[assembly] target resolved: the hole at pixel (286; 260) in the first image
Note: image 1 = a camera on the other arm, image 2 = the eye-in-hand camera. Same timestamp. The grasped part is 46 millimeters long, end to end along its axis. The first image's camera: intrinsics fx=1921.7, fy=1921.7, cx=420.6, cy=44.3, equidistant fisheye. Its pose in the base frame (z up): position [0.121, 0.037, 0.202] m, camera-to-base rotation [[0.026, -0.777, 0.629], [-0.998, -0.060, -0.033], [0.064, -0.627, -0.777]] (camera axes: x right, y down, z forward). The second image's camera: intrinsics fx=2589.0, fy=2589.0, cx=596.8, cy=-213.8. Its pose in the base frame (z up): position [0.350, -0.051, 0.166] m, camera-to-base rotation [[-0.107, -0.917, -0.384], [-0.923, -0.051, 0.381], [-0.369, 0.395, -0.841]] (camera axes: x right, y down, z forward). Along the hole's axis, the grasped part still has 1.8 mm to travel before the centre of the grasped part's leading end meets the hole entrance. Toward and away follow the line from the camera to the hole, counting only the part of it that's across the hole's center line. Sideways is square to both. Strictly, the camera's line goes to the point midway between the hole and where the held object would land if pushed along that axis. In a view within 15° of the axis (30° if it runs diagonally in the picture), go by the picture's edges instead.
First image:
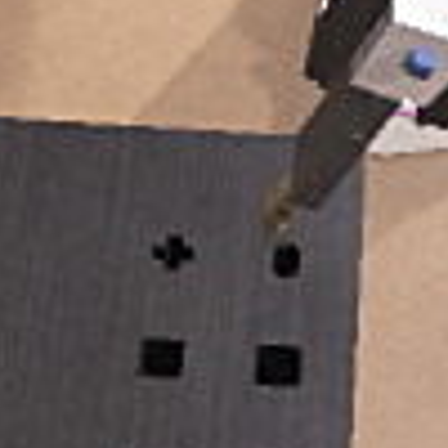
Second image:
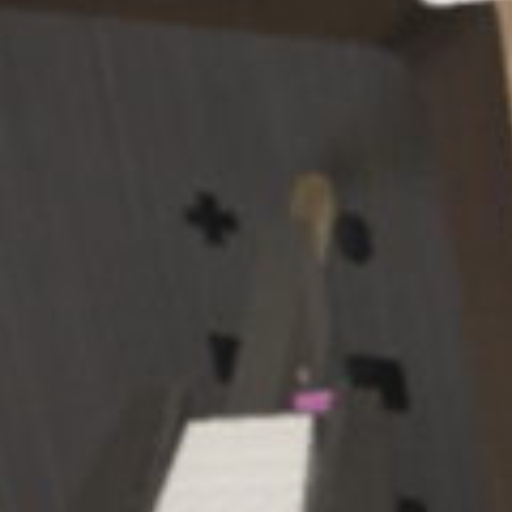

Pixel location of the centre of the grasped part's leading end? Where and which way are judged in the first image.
(274, 216)

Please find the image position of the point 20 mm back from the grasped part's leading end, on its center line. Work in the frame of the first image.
(340, 128)

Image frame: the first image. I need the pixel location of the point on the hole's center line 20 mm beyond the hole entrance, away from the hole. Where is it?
(287, 160)

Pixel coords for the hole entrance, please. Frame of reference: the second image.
(353, 238)

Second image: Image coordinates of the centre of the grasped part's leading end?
(315, 195)

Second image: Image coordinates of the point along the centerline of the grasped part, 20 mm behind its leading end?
(283, 350)

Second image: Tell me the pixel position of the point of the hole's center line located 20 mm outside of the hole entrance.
(231, 385)

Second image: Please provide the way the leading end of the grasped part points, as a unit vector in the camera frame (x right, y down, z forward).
[0.01, -0.41, 0.91]

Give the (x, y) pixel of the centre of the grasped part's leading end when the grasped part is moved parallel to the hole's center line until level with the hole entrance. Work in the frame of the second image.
(325, 183)

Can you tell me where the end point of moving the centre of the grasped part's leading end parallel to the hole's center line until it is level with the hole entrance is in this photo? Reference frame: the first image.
(274, 224)

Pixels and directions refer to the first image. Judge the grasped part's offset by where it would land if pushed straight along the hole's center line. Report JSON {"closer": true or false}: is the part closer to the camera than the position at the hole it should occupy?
{"closer": false}

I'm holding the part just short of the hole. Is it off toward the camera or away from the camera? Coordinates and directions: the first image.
It's off away from the camera.

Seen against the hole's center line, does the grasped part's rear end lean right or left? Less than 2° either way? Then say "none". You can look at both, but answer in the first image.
Right

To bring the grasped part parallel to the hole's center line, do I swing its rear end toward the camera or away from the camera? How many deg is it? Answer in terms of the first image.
3° away

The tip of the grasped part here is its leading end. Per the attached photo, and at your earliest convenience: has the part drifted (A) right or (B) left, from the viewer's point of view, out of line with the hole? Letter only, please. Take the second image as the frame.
B

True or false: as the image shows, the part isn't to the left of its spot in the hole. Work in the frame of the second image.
False
